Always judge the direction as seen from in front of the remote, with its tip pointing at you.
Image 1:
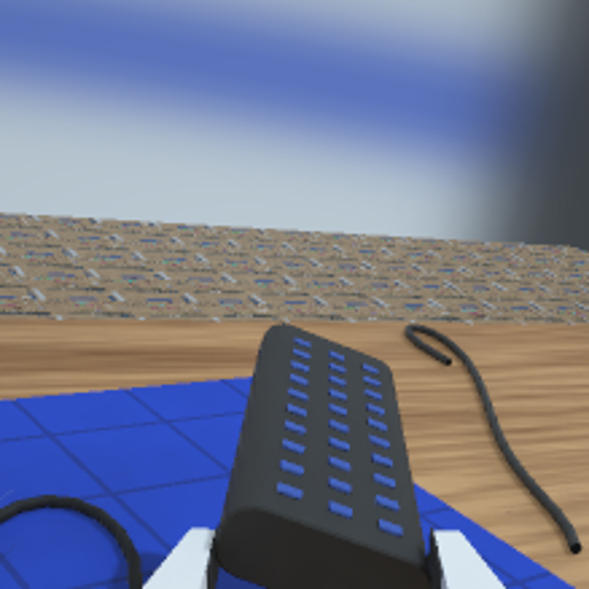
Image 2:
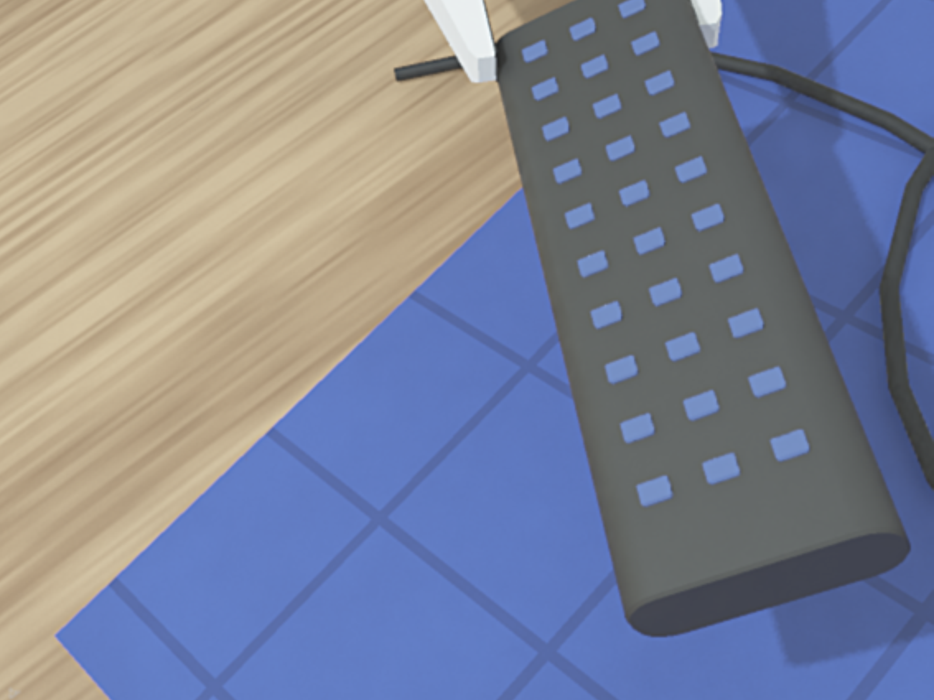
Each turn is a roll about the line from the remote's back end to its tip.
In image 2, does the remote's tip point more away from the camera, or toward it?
Toward

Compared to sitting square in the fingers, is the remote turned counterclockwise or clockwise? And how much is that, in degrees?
Counterclockwise, 21.4°

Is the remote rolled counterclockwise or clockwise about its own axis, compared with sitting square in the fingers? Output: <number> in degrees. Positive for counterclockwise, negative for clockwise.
21.4
